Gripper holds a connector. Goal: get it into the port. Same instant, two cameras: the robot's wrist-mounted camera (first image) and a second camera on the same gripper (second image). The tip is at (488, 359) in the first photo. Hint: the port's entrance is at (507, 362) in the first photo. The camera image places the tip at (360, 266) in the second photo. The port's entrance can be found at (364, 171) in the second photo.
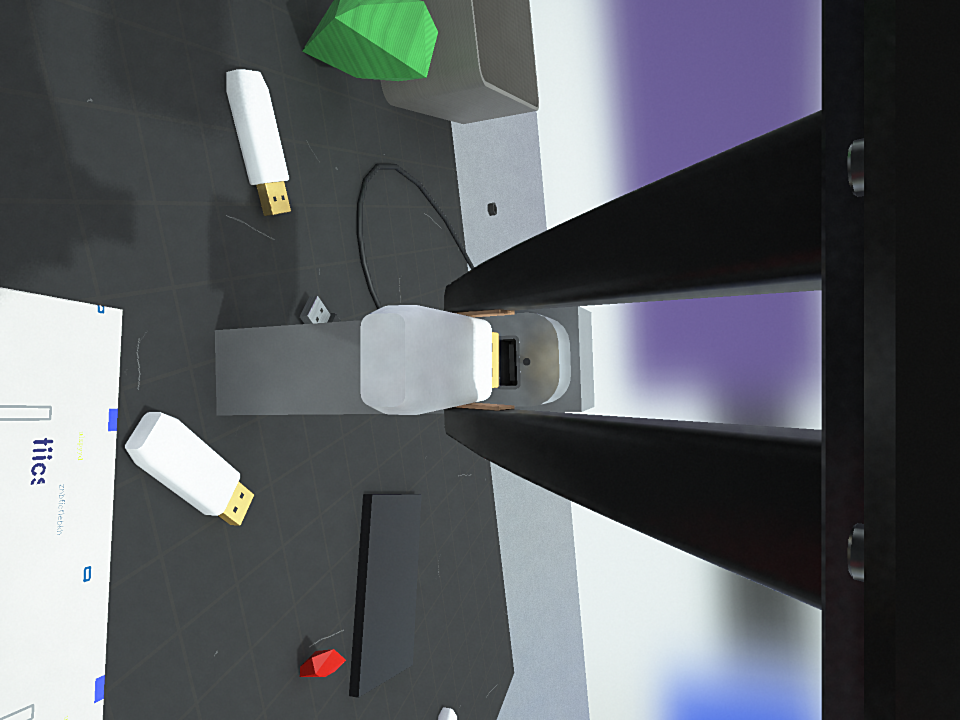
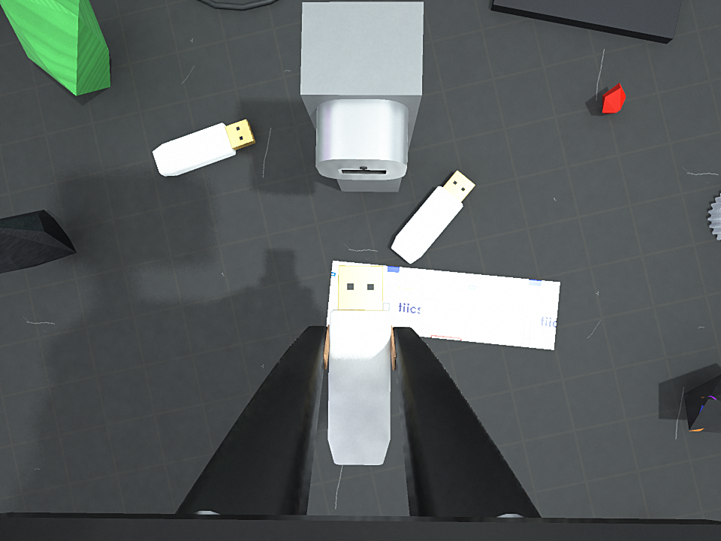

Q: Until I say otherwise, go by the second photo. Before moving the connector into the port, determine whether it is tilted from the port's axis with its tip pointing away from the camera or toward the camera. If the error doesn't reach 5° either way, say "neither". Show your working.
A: Tip at (360, 266)
50 mm back along its center line: (358, 453)
If it were straight, that would be at (357, 450)
The difference has a component of 2.9 px toward the camera
At about 1.45 px/mm, that's 2.9 / 1.45 = 2.0 mm
Its tail end leans asin(2.0 / 50) = 2° that way, so its tip points away from the camera
=> neither
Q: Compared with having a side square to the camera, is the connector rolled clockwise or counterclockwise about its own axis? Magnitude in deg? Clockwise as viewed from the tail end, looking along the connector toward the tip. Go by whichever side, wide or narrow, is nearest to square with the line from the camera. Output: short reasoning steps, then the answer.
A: Across its tip, its midline runs from (338, 265) to (382, 266)
Square to the camera, that would run from (338, 265) to (382, 266)
So it's rolled about 0°
=> 0°
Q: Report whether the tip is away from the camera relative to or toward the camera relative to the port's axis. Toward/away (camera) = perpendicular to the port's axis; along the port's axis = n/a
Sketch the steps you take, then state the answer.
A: The second photo: tip at (360, 266), port at (364, 171)
The first photo: tip at (488, 359), port at (507, 362)
Let g be the gap along the axis, d the offset away from the second photo's camera, and s the offset to the right in the second photo
s ≈ -0.4 mm
In the second photo it looks 25.0 mm out along the axis: 0.97 g + 0.22 d = 25.0
In the first photo it looks 4.2 mm out along the axis: 0.29 g + 0.96 d - 0.02 s = 4.2
Solving: g = 26.6 mm, d = -3.7 mm
=> toward
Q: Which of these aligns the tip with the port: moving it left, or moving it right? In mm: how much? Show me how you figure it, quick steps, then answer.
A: Tip at (360, 266), port at (364, 171)
Gap along the axis ≈ 26.5 mm
Pushed straight in, it lands at (362, 168)
Its miss has a component of 1.5 px left
Scale that way ≈ 3.62 px/mm
Offset = 1.5 / 3.62 = 0.4 mm
=> right, 0.4 mm
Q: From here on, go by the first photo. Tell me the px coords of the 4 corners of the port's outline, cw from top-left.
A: (498, 339), (515, 338), (517, 385), (499, 386)
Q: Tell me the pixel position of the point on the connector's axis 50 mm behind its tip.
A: (388, 359)
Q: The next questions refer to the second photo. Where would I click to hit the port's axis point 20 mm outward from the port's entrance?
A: (362, 243)
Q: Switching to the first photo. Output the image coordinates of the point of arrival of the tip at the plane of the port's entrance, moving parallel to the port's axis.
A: (521, 360)
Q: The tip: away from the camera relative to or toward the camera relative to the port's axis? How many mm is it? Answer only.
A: toward, 3.8 mm
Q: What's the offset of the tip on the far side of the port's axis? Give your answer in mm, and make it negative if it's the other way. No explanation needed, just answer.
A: -3.8
